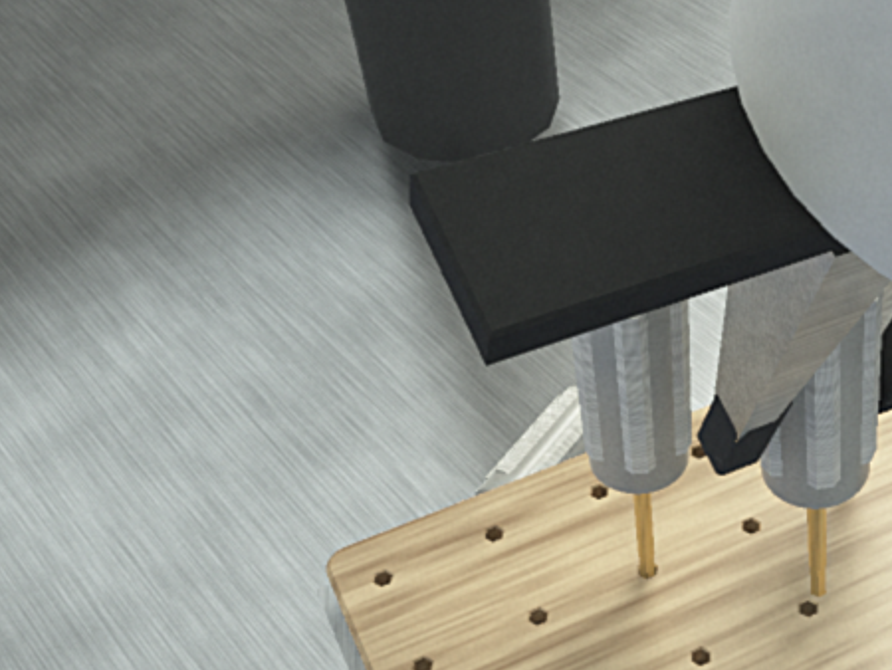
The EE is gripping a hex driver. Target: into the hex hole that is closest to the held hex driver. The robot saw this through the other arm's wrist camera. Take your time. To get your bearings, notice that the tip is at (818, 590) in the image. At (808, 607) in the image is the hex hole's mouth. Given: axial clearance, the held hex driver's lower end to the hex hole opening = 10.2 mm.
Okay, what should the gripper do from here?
Tilt the hex driver's upper end 4° to the right and 3° away from the viewer, pivoting on its tip. Move the hex driver 1.7 mm to the left and 2.6 mm away from the viewer. Then slide it straight in.

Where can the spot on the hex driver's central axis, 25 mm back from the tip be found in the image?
(816, 518)

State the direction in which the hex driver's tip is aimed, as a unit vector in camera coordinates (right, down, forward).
[0.08, 0.59, 0.81]

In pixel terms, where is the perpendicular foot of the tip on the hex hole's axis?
(810, 579)

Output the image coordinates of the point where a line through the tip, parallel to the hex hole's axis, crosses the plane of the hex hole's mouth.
(815, 619)
